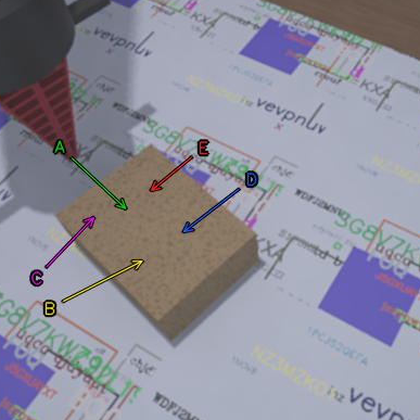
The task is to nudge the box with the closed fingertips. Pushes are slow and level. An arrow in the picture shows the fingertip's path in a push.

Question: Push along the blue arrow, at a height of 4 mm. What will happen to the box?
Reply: It slides along with almost no turn.
